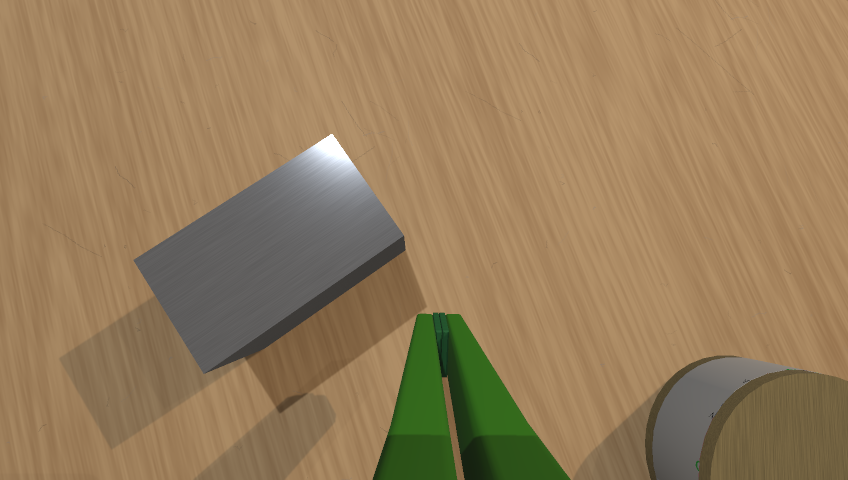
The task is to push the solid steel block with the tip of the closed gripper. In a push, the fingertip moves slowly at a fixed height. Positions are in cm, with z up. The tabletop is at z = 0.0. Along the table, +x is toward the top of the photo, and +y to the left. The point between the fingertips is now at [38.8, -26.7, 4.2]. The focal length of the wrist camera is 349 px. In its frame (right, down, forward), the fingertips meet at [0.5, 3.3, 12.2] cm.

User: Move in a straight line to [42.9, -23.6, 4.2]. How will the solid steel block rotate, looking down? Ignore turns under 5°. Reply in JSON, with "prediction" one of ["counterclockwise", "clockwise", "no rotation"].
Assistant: {"prediction": "counterclockwise"}

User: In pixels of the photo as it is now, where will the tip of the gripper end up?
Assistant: [351, 216]

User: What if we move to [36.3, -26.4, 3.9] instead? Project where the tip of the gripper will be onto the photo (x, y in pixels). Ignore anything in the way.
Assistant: [429, 405]

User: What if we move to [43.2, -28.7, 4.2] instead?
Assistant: [490, 209]

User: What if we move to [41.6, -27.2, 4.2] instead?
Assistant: [452, 252]

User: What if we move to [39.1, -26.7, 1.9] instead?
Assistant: [433, 317]
